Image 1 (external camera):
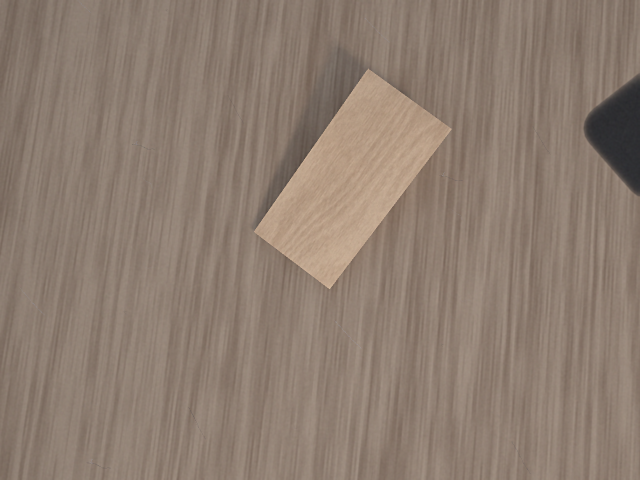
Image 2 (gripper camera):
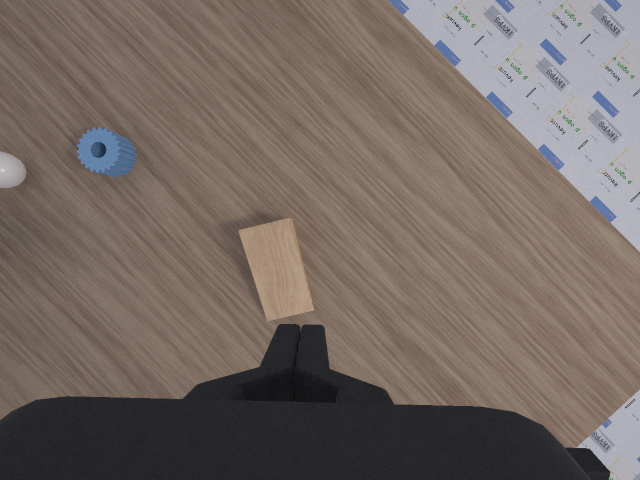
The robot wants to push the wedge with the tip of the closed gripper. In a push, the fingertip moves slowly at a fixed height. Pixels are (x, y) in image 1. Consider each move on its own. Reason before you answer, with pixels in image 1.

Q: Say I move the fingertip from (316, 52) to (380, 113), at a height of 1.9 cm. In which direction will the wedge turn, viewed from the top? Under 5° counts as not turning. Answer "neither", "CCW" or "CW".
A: Center of mass: (362, 165)
Looking along the push, its line passes 2.1 cm left of the center of mass.
Pushing on the left turns it clockwise.
Answer: CW

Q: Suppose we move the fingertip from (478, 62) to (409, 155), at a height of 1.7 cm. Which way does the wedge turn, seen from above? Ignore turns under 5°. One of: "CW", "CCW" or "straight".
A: Center of mass: (362, 165)
Looking along the push, its line passes 1.6 cm left of the center of mass.
Pushing on the left turns it clockwise.
Answer: CW

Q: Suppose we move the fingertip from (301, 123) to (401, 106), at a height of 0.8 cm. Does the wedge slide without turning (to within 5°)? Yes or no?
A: Center of mass: (362, 165)
Looking along the push, its line passes 2.6 cm left of the center of mass.
Pushing on the left turns it clockwise.
Answer: No

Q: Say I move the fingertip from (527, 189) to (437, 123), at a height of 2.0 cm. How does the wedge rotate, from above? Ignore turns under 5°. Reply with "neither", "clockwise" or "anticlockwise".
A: Center of mass: (362, 165)
Looking along the push, its line passes 3.4 cm right of the center of mass.
Pushing on the right turns it counterclockwise.
Answer: anticlockwise

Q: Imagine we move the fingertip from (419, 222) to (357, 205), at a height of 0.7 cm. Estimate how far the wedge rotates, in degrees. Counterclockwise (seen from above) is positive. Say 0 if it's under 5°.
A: Center of mass: (362, 165)
Looking along the push, its line passes 1.9 cm left of the center of mass.
Pushing on the left turns it clockwise.
Answer: -31

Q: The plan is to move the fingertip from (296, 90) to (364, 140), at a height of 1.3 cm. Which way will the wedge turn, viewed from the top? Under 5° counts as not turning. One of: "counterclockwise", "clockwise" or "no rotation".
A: Center of mass: (362, 165)
Looking along the push, its line passes 1.0 cm left of the center of mass.
Pushing on the left turns it clockwise.
Answer: clockwise

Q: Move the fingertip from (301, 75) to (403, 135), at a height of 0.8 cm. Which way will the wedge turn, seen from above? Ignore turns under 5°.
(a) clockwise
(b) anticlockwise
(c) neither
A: Center of mass: (362, 165)
Looking along the push, its line passes 2.4 cm left of the center of mass.
Pushing on the left turns it clockwise.
Answer: a
